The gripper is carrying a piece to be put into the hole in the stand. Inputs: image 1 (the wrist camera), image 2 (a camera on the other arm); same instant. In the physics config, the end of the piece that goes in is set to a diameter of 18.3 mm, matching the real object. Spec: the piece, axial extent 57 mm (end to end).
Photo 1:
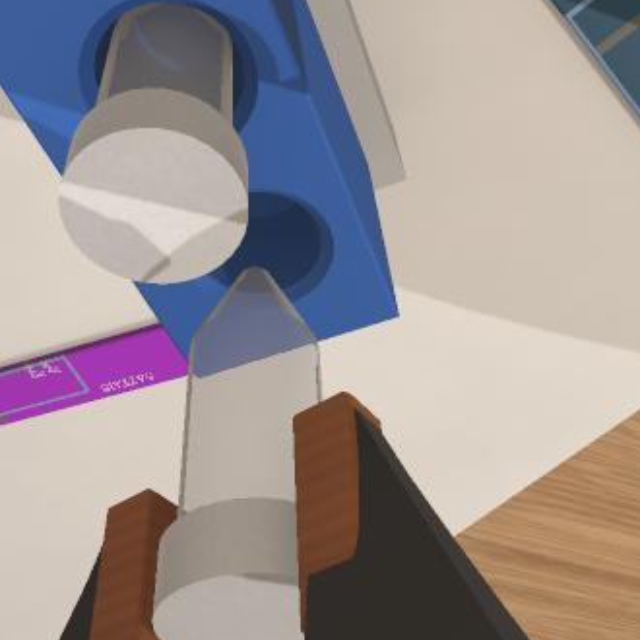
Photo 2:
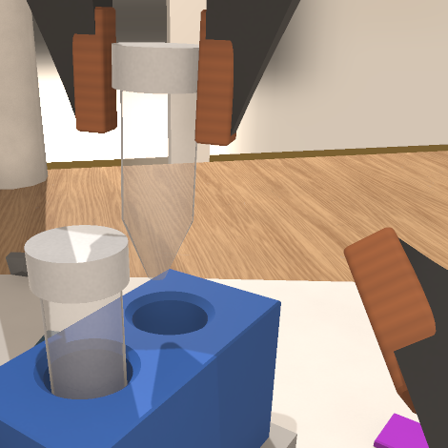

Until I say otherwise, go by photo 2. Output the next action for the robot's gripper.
Tilt the piece's rear end 2° left, pivoting on its leading end. Shift the piece 3.5 mm right and 3.0 mm farther from the camera. Then slide it straight in.
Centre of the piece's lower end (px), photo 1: (254, 278)
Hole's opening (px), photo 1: (258, 252)
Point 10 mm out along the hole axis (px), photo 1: (259, 291)
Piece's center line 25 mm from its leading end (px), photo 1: (254, 401)
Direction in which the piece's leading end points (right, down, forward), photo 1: [-0.03, -0.71, 0.70]
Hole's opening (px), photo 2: (169, 311)
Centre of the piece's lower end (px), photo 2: (156, 276)
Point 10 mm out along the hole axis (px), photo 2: (169, 279)
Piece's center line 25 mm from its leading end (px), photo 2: (158, 184)
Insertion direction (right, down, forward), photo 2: [0.01, 0.89, 0.45]
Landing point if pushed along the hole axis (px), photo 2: (157, 316)
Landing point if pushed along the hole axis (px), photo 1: (253, 230)

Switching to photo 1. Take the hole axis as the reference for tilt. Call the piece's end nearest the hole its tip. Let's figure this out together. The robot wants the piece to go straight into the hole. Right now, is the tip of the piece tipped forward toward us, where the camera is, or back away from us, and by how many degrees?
Forward toward us, 2 degrees.

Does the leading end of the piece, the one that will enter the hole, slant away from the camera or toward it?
toward
